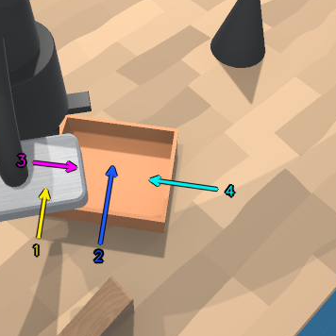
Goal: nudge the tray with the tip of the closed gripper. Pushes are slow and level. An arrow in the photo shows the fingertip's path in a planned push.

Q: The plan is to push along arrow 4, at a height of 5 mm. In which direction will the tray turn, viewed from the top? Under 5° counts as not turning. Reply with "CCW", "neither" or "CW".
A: neither
